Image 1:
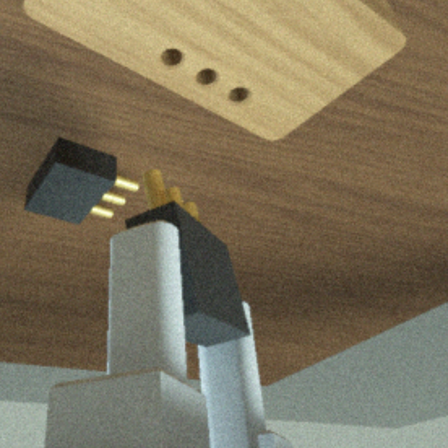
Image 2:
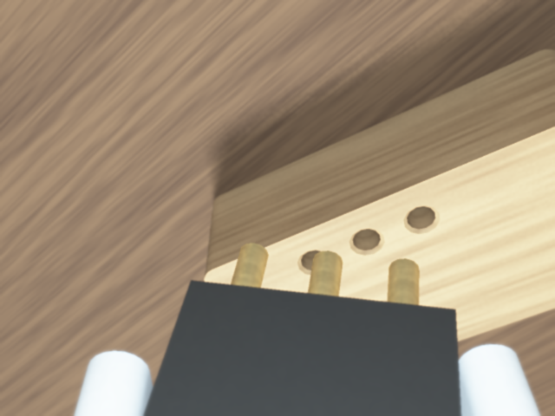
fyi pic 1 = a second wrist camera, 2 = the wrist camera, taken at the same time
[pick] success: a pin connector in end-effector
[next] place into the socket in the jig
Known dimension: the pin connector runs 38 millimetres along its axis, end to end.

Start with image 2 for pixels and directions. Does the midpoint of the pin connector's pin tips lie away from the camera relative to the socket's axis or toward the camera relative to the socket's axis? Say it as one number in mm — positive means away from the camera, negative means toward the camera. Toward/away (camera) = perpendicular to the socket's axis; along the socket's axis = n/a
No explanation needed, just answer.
-18.5
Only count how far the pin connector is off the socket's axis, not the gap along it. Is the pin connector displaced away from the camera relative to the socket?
No
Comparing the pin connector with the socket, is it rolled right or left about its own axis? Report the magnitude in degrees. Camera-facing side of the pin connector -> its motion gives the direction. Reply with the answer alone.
right, 27.3 degrees
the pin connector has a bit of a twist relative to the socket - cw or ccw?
cw
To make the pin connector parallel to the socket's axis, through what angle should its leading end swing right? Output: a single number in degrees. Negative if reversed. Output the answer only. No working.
-10.6
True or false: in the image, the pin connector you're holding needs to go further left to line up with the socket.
False
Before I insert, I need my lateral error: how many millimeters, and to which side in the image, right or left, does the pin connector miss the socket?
7.4 mm, left
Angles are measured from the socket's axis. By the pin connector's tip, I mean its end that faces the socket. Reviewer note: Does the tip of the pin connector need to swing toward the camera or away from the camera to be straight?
The tip needs to swing 3.2° away from the camera.
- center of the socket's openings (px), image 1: [206, 78]
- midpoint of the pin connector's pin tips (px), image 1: [171, 191]
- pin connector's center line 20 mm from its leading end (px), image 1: [186, 259]
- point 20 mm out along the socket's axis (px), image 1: [213, 133]
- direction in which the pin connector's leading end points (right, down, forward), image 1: [-0.16, -0.87, 0.47]
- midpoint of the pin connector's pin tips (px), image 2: [328, 261]
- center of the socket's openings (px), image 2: [367, 241]
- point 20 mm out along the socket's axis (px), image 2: [380, 311]
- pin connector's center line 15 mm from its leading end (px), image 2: [317, 336]
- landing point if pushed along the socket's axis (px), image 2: [318, 173]
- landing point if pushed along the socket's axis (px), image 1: [167, 122]
